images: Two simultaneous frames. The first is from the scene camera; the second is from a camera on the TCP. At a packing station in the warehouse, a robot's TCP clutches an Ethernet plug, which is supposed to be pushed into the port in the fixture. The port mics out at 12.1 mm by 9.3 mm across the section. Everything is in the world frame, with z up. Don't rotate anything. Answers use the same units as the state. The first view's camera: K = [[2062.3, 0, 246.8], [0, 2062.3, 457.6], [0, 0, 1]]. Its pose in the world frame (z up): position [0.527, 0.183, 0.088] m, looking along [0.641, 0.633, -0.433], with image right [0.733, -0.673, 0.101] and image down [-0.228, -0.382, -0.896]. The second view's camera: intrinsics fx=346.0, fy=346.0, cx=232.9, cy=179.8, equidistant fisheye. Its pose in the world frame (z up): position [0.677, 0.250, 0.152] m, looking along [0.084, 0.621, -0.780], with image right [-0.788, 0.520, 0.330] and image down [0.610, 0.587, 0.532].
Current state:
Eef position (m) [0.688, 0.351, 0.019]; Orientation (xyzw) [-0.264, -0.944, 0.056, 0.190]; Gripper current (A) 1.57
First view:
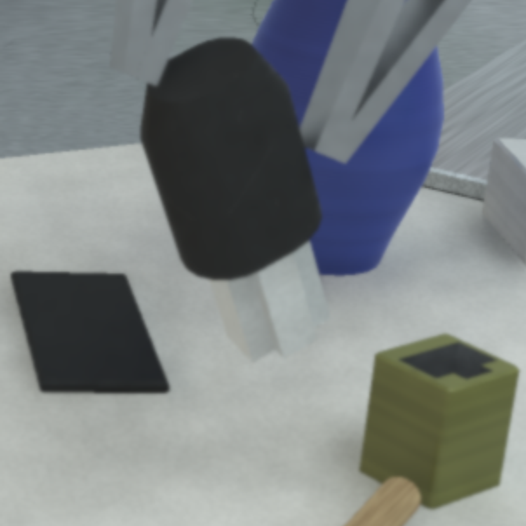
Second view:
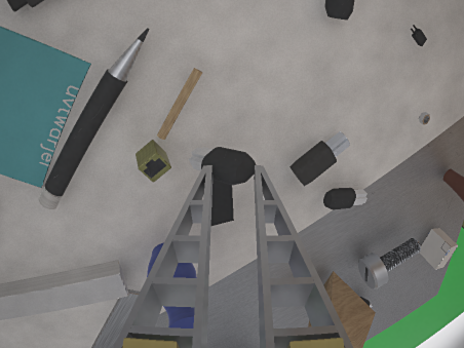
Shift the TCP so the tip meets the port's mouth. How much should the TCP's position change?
[0.023, -0.009, -0.006]
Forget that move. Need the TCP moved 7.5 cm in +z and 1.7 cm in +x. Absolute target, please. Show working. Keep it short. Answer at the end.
Now at [0.688, 0.351, 0.019]
Move by [0.017, 0.000, 0.075]
x: 0.688 + 0.017 = 0.705
y: 0.351 + 0.000 = 0.351
z: 0.019 + 0.075 = 0.094
Final answer: [0.705, 0.351, 0.094]
